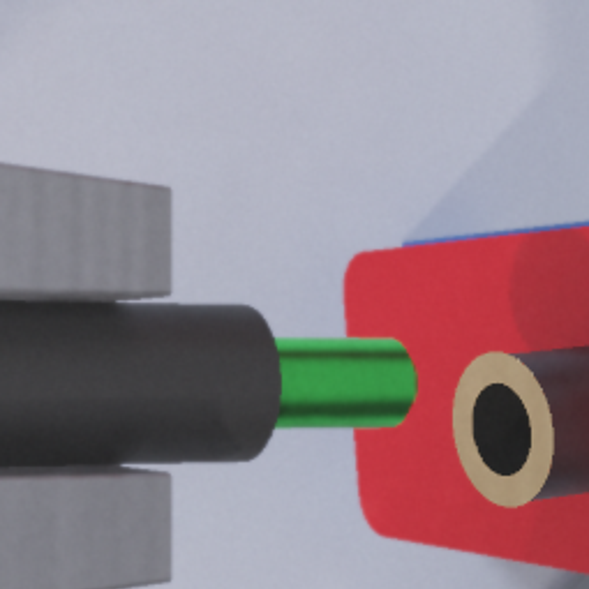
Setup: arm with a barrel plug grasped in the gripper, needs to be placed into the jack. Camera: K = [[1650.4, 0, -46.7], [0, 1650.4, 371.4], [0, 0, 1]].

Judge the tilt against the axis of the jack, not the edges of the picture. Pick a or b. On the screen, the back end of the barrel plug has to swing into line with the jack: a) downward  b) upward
a
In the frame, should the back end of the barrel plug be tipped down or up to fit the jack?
down
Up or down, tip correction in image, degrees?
Up 5°
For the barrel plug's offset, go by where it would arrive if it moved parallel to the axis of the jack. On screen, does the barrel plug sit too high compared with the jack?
Yes
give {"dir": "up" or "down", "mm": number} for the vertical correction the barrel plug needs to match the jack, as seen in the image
{"dir": "down", "mm": 3.6}
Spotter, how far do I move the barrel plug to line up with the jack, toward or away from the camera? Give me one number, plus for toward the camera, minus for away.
-1.8 mm
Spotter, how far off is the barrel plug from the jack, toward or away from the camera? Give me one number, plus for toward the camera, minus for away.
+1.8 mm
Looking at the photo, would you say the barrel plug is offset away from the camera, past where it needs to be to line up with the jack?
No
